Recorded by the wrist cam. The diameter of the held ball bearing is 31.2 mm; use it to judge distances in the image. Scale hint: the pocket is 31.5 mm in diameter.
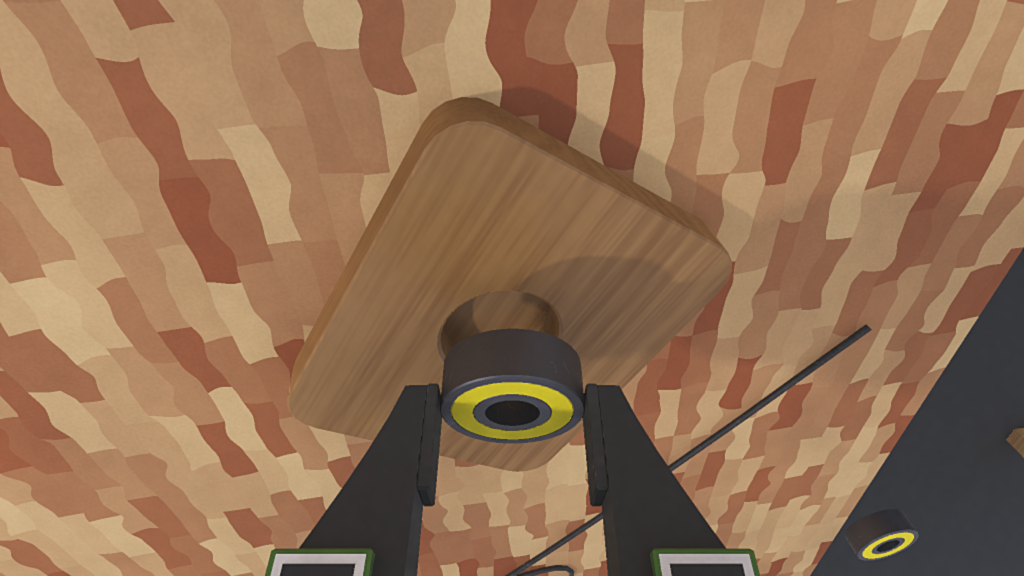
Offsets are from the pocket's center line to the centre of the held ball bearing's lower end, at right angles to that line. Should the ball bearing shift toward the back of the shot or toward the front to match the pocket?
Toward the back
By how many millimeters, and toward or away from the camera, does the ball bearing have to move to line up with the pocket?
8.2 mm away from the camera.
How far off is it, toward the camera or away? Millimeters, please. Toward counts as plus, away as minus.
+8.2 mm
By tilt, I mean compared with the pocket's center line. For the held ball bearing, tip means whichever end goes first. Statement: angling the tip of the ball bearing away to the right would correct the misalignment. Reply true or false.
false
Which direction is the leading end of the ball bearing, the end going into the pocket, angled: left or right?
right
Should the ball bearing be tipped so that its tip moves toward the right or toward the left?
Its tip should move toward the left.
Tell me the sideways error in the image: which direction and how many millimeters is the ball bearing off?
Right, 1.2 mm
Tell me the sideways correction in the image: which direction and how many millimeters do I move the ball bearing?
Left, 1.2 mm
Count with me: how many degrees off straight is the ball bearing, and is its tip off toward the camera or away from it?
10 degrees, toward the camera.
